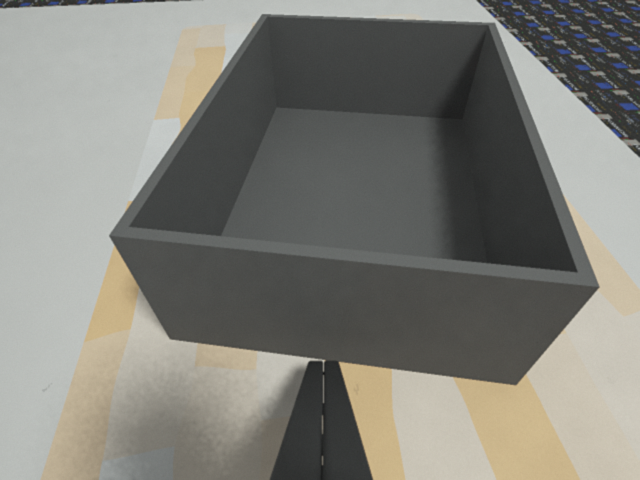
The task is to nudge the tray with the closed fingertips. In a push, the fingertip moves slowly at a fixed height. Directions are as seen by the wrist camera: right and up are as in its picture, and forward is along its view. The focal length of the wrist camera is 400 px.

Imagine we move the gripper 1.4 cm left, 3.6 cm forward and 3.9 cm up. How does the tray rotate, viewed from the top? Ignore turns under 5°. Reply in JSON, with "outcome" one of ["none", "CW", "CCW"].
{"outcome": "CW"}

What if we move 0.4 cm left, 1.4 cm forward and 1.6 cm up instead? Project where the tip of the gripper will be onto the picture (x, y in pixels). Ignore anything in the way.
[313, 307]
